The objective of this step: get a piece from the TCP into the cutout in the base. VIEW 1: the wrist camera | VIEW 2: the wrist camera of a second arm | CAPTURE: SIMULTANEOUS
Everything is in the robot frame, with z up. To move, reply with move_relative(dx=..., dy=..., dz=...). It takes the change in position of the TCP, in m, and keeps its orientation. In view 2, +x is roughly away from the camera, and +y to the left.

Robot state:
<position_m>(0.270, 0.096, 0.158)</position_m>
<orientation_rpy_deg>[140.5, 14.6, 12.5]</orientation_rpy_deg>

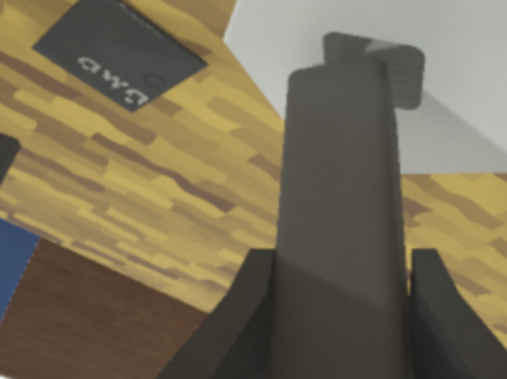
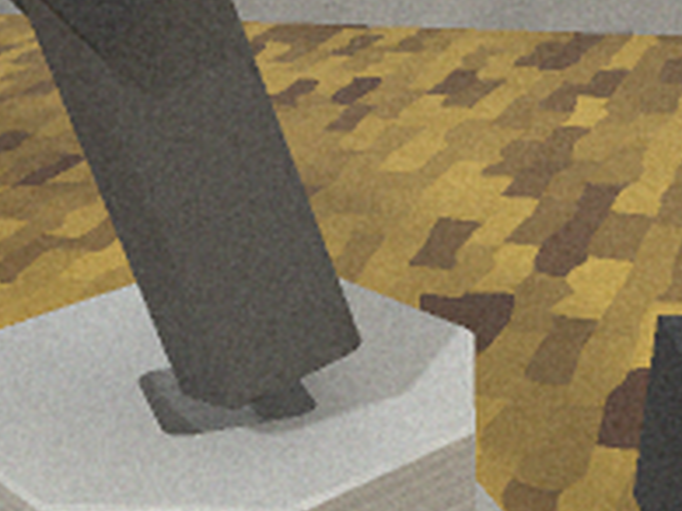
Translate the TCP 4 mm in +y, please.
move_relative(dx=0.000, dy=0.004, dz=0.000)
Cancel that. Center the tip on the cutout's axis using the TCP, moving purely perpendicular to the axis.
move_relative(dx=0.004, dy=0.007, dz=0.000)
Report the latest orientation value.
[140.5, 14.6, 12.5]
